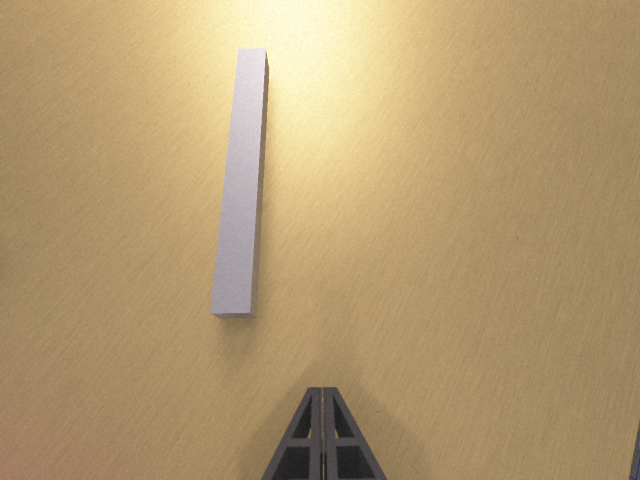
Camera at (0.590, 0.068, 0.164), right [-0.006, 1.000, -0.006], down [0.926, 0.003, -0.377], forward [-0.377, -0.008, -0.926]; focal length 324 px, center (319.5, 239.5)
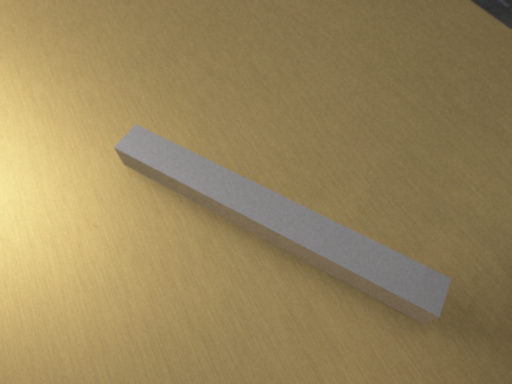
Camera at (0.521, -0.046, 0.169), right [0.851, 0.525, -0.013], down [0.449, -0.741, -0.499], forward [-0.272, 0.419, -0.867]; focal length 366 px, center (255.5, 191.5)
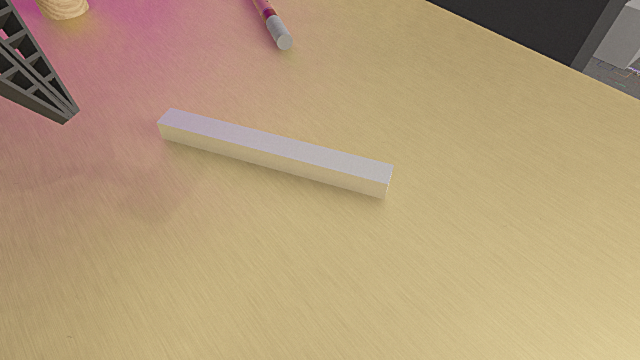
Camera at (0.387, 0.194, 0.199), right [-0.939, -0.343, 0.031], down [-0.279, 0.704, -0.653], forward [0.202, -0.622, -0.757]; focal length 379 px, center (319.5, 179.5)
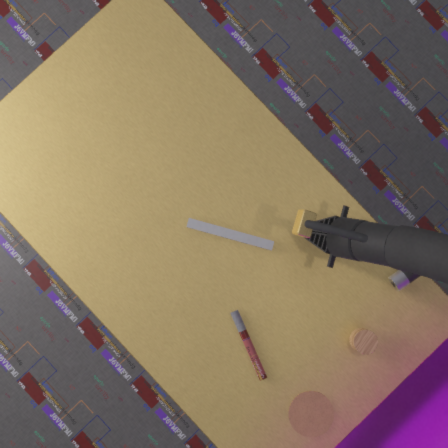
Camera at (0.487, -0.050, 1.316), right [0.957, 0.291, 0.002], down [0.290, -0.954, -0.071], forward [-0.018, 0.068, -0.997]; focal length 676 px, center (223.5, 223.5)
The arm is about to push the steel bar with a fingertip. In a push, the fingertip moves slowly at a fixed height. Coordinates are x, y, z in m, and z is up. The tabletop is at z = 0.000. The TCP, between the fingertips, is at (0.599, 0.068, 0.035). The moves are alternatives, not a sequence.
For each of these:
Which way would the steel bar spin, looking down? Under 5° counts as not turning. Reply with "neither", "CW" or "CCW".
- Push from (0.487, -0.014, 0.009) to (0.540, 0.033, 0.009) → CCW
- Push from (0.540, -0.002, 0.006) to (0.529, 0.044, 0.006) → CCW
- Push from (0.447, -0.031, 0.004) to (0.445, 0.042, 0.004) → CW
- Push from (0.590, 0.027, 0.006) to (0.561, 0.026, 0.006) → neither
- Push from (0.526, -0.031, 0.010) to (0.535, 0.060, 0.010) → CCW
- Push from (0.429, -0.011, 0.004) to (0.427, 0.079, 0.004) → CW
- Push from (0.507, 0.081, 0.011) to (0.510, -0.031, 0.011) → CW
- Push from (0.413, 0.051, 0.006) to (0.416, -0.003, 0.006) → CCW
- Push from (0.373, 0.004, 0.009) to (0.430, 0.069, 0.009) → CW
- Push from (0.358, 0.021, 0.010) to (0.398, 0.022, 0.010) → neither
